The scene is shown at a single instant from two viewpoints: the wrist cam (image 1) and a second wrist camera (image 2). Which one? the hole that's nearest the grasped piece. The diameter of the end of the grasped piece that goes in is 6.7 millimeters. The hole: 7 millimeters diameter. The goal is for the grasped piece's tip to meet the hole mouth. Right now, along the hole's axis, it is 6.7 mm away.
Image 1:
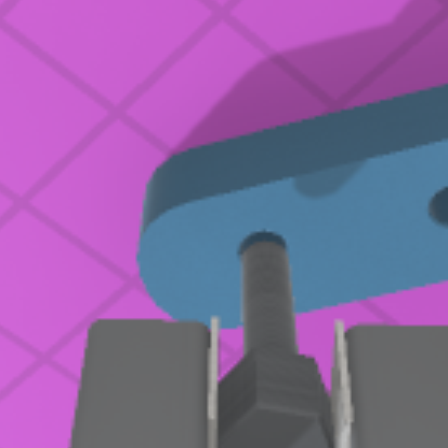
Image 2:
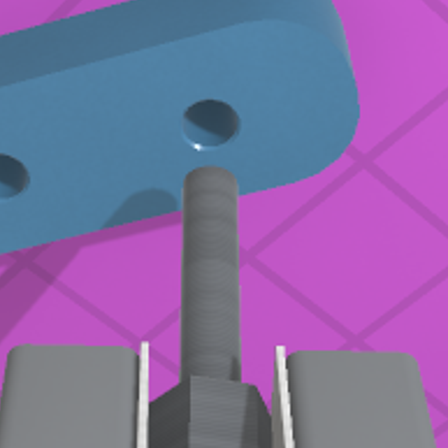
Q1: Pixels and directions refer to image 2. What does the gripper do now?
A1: Swing the grasped piece's back end 11 degrees closer to the camera, pivoting on its tip. Move the grasped piece 3.8 mm closer to the camera. Then slide it straight in.

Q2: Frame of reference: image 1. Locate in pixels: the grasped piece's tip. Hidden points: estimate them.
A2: [265, 259]

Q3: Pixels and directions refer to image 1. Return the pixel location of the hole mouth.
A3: [264, 251]

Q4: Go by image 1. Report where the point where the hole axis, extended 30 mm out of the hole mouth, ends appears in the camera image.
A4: [266, 398]

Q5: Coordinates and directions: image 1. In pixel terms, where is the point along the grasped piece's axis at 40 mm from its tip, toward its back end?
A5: [275, 424]

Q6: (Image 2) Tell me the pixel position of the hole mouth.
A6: [209, 125]

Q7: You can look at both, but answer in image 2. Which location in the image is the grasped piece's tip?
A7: [210, 180]

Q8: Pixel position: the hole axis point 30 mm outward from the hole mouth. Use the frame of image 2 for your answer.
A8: [214, 273]

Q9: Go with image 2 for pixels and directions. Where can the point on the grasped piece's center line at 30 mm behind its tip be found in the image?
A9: [210, 380]

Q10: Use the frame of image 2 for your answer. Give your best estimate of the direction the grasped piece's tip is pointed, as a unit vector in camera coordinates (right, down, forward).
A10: [0.04, -0.66, 0.75]

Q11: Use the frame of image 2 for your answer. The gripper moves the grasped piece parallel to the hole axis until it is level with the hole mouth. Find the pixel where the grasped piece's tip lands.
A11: [209, 150]

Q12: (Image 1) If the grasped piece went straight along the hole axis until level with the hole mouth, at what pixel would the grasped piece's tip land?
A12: [264, 231]
